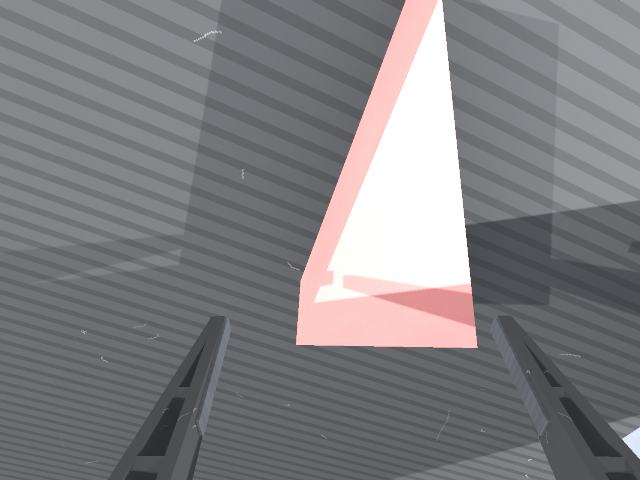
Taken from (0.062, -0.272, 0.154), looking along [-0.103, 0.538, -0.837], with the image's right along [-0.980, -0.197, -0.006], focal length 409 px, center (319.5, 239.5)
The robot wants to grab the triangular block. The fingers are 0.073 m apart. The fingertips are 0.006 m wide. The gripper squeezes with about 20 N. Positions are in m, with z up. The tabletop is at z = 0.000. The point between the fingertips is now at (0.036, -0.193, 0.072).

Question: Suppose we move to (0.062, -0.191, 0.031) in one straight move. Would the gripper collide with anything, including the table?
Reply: Yes

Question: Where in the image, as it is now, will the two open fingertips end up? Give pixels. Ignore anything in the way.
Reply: (177, 234) and (380, 233)

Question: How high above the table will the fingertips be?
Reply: 0.031 m
